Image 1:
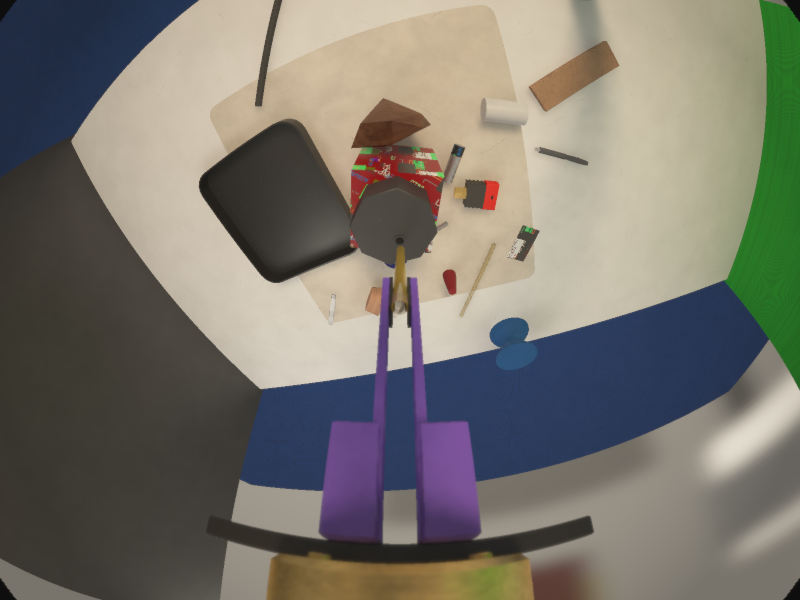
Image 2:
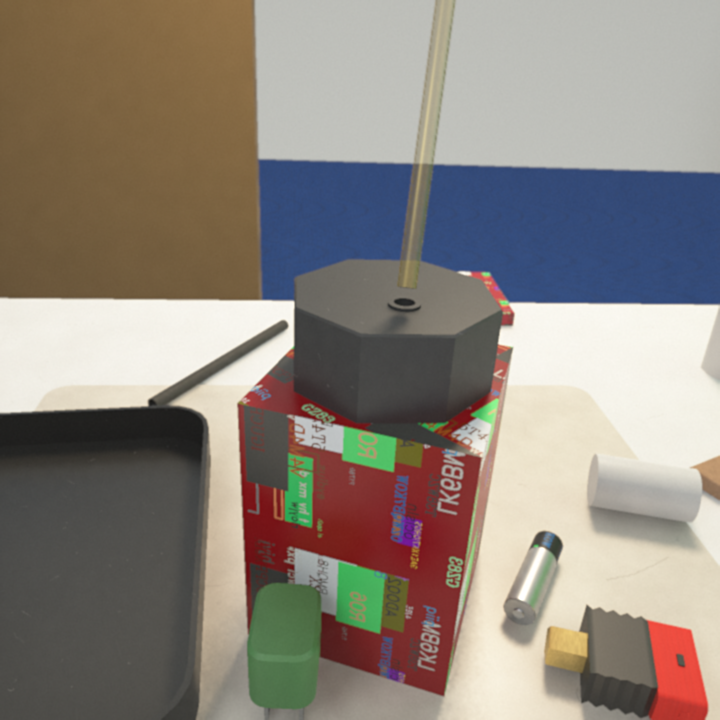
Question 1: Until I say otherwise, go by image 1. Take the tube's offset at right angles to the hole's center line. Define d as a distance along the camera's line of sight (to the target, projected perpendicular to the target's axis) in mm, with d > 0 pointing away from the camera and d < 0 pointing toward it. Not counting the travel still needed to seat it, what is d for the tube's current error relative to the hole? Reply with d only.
4.4

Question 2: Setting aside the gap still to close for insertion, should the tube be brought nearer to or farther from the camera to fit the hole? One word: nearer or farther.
nearer

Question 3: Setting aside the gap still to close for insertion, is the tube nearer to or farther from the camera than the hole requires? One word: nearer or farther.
farther

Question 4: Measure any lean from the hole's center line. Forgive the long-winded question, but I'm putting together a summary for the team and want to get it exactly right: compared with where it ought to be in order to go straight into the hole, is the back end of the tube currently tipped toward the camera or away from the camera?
Toward

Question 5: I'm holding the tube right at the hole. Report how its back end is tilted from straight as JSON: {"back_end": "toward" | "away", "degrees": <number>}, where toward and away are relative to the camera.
{"back_end": "toward", "degrees": 24.0}

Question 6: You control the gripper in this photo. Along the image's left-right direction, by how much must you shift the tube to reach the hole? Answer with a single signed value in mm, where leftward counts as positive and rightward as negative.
+0.9 mm

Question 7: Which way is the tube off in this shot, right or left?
It's off to the right.
